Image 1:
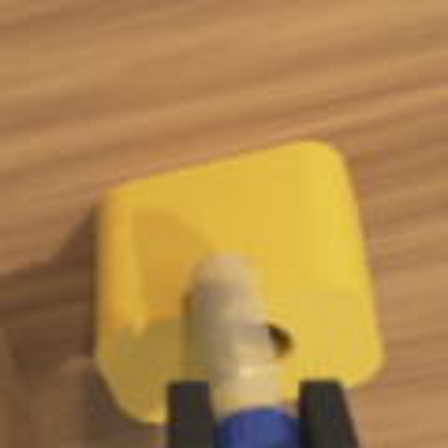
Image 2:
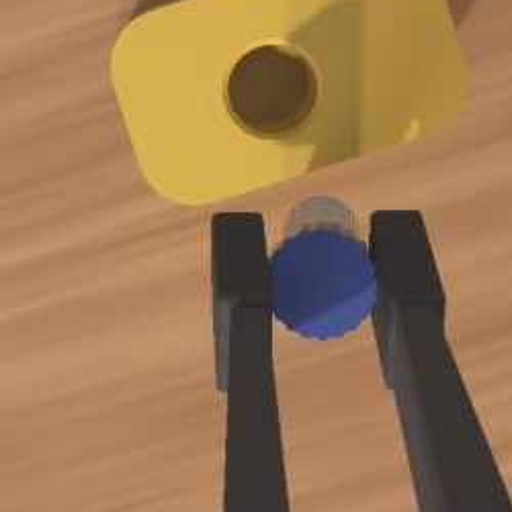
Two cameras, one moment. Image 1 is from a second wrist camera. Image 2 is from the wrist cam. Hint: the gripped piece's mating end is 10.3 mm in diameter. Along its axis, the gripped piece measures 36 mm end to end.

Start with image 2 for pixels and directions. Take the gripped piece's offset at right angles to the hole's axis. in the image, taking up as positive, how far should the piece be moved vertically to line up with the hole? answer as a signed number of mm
+19 mm
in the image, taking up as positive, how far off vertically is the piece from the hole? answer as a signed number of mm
-19 mm
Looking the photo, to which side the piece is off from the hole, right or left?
Right
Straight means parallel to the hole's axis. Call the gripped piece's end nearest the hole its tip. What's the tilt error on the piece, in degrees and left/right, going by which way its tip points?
5° right
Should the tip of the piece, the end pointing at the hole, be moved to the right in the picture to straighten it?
No
